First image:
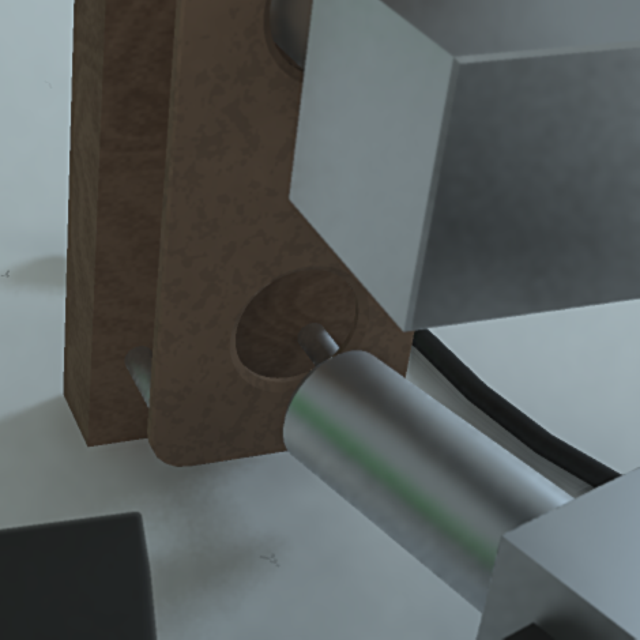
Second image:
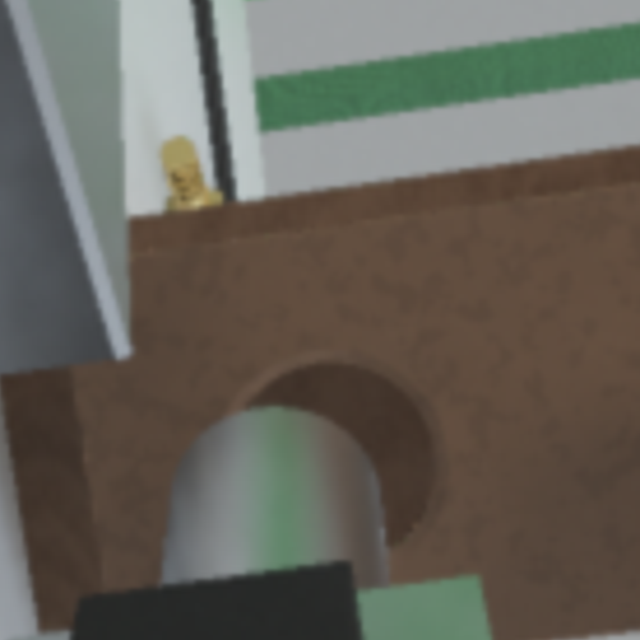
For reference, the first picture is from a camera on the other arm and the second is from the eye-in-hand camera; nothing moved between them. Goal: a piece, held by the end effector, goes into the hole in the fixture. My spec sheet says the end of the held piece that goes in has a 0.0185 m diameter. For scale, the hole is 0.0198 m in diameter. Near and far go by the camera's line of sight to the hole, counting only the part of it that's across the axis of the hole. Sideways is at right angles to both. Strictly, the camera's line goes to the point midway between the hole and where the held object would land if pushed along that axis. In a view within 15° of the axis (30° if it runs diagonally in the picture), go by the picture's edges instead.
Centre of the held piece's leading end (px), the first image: (324, 399)
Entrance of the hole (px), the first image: (300, 330)
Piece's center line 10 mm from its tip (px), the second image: (275, 547)
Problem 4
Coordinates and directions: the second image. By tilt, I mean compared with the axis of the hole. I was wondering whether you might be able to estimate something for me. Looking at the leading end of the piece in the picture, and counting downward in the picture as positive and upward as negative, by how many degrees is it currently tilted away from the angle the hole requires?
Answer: -17°
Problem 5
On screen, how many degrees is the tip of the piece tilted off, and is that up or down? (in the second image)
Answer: 17°, up
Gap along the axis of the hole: 10.9 mm
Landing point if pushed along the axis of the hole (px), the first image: (294, 358)
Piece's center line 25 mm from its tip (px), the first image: (449, 495)
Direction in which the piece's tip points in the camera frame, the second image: [0.00, -0.43, 0.91]
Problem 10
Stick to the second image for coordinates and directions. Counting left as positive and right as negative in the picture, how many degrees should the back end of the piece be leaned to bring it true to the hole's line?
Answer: 2°
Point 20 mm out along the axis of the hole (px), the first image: (358, 408)
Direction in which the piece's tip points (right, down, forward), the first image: [-0.53, -0.47, 0.71]
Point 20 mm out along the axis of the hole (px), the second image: (329, 509)
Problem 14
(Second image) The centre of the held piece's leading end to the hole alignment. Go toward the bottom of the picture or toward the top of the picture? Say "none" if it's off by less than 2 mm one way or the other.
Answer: none
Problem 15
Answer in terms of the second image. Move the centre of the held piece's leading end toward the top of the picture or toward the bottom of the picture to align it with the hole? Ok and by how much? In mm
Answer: 0.3 mm up
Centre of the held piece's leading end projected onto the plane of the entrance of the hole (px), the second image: (278, 471)
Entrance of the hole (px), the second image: (330, 468)
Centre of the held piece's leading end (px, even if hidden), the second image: (274, 492)
